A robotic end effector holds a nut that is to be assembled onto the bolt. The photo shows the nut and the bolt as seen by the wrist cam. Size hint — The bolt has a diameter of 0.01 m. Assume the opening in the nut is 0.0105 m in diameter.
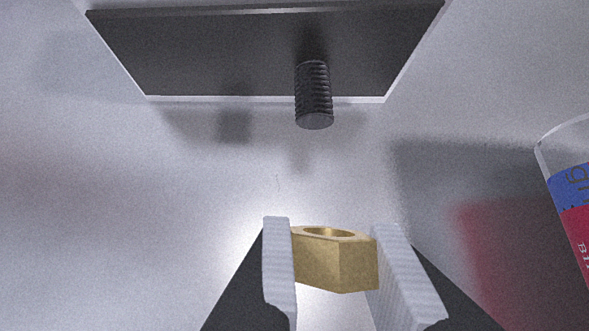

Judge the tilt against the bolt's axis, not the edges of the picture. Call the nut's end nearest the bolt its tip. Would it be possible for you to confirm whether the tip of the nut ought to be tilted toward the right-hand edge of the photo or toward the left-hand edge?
It ought to be tilted toward the left-hand edge.
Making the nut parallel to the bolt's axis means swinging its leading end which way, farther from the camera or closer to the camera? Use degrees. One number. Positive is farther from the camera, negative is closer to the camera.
14
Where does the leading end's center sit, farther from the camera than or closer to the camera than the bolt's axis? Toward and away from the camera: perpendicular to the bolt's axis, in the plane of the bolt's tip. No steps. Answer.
Closer
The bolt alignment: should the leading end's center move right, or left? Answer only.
Left
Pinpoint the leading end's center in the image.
(328, 231)
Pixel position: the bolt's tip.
(314, 122)
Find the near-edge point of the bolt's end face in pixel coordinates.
(313, 114)
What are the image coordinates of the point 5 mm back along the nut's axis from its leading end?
(328, 258)
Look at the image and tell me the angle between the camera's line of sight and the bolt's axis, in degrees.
66
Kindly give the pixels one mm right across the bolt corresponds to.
4.0
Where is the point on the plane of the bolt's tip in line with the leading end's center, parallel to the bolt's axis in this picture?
(320, 118)
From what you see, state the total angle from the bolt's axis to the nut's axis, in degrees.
14
